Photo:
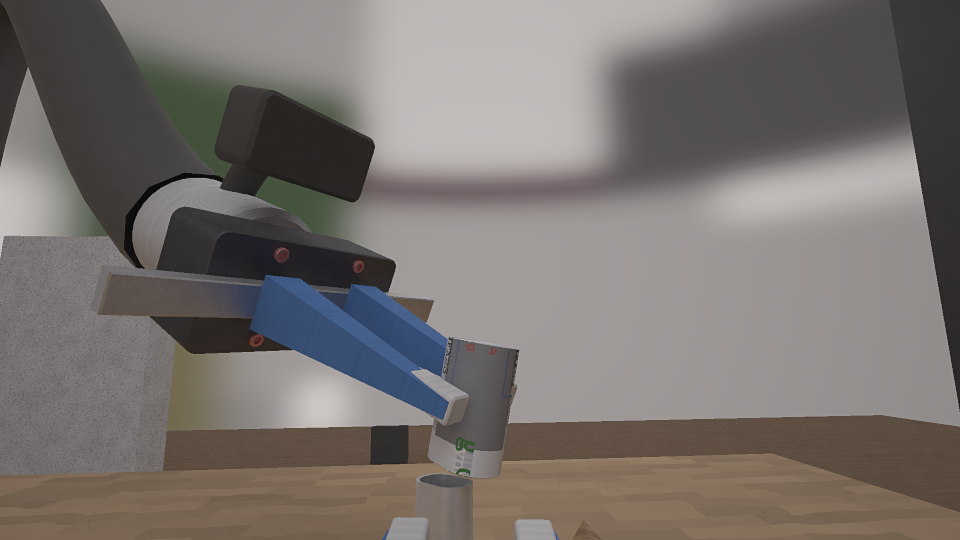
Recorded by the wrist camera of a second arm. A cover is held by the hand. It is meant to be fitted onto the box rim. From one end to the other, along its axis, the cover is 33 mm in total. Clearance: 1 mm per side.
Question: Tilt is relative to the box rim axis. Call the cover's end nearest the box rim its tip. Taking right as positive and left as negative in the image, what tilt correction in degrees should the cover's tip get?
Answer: 10°

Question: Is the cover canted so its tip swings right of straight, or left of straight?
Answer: Left

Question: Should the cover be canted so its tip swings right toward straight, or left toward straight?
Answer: Right

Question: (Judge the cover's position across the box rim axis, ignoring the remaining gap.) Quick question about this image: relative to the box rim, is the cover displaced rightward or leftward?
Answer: It's displaced rightward.

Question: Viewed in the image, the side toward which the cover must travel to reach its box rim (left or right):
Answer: Left

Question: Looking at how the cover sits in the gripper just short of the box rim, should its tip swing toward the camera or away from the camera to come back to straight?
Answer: Its tip should swing 3° toward the camera.
